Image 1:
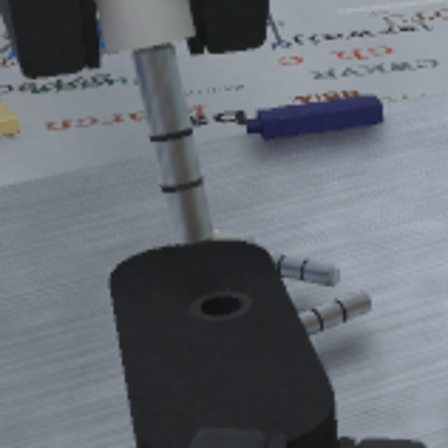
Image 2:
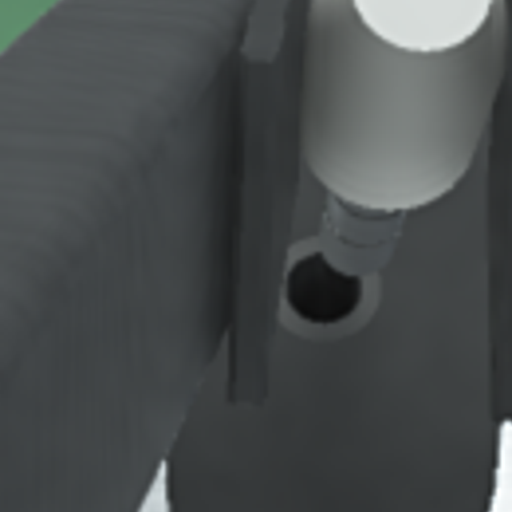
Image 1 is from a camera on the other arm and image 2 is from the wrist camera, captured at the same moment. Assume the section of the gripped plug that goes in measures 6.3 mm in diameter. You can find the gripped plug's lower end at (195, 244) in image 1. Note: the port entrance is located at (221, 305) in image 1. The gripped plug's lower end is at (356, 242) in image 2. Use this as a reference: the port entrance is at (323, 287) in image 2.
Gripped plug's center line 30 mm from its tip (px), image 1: (151, 43)
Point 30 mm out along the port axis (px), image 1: (196, 121)
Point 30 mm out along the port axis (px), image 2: (332, 112)
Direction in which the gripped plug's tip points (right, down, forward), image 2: [-0.09, 0.45, 0.89]
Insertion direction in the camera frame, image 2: [-0.05, 0.61, 0.79]
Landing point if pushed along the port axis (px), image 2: (352, 299)
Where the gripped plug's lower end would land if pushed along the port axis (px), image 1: (204, 306)

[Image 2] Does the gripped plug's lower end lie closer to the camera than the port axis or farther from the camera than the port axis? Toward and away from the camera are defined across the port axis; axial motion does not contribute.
Closer

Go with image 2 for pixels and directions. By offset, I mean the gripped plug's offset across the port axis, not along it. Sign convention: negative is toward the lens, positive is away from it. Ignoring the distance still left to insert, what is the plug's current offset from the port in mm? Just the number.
-0.9

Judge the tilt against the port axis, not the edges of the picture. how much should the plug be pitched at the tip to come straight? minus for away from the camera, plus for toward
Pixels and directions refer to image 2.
+11°

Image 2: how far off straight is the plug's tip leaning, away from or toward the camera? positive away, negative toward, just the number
+11°
